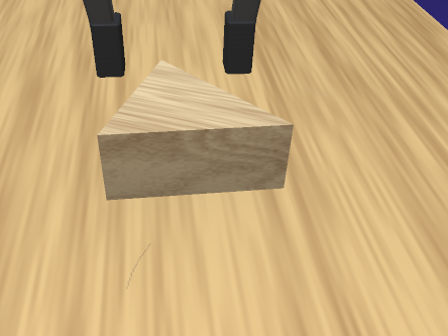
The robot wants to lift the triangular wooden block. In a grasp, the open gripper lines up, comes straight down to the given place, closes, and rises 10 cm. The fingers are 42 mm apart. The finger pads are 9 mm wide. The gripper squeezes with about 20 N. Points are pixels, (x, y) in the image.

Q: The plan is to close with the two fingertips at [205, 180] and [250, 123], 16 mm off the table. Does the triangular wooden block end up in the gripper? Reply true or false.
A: true
